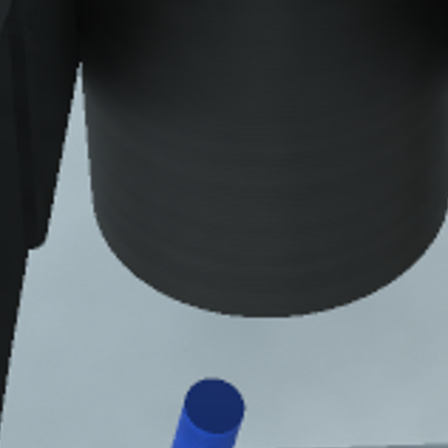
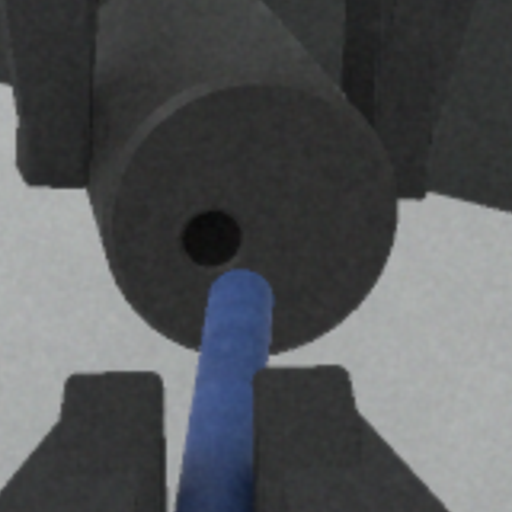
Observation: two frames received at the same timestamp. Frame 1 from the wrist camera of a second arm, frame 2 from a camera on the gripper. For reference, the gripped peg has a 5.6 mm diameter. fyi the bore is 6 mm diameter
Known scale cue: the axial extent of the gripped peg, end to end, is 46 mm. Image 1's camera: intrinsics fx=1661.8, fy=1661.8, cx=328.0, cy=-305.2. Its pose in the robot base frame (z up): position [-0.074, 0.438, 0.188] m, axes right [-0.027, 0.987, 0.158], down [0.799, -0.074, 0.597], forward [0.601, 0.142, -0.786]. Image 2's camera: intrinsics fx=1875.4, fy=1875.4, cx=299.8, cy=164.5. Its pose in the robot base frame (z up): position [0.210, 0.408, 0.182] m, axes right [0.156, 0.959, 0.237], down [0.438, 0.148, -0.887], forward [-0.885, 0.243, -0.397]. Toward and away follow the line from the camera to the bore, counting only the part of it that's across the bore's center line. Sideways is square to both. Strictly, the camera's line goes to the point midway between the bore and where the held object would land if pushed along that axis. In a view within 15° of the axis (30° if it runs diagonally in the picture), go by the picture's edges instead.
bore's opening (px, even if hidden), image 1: x=226, y=168
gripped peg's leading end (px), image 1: x=214, y=405
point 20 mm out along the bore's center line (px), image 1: x=232, y=332
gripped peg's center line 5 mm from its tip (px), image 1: x=205, y=437
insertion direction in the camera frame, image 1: [0.00, -0.89, -0.46]
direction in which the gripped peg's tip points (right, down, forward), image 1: [0.21, -0.82, -0.52]
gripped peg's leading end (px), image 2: x=241, y=299
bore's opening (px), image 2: x=213, y=240
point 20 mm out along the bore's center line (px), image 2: x=246, y=311
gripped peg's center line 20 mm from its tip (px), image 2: x=227, y=409
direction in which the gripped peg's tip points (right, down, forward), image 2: [0.02, -0.36, 0.93]
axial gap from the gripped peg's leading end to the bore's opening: 25.7 mm
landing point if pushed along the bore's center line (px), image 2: x=198, y=209
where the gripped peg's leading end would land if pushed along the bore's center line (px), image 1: x=205, y=196

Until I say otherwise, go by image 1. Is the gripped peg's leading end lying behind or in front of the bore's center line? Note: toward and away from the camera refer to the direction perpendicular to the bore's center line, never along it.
in front

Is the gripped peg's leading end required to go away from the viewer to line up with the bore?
yes

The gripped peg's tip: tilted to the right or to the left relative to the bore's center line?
right

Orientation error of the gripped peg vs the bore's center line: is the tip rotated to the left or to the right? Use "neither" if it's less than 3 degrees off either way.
right

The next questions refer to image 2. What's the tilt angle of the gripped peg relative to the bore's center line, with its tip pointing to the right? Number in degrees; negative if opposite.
13
